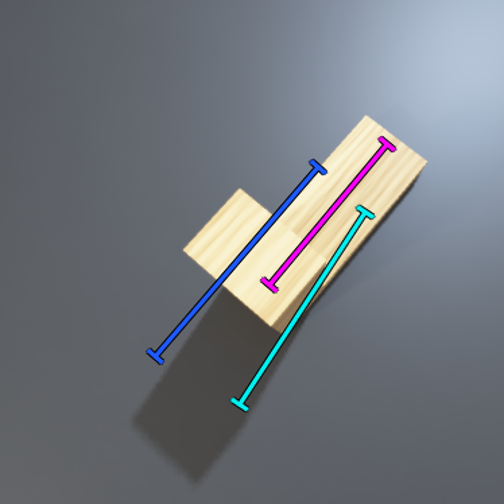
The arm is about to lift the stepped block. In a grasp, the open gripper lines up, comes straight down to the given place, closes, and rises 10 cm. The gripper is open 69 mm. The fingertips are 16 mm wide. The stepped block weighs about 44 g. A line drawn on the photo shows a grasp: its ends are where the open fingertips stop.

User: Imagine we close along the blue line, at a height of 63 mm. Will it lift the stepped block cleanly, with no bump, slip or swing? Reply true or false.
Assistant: true
